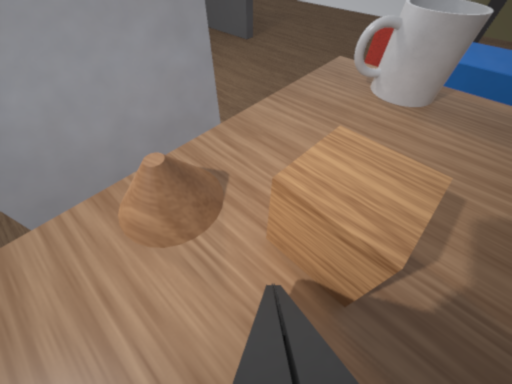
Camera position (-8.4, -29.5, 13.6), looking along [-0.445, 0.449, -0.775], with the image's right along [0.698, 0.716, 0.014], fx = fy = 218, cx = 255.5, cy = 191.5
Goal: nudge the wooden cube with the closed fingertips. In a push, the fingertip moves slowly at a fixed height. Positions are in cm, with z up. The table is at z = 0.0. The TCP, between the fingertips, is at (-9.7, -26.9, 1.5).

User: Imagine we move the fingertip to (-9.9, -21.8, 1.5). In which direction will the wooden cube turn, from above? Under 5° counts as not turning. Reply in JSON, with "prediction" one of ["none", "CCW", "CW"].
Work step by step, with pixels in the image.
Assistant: The push goes from (272, 300) to (325, 235).
In the image, it goes mostly up.
The center of mass is at (342, 213). Projected to the push's height, it's at (334, 226).
The push's line passes through the center of mass.
Pushing up, through the center of mass, slides it with almost no turn.
Answer: {"prediction": "none"}
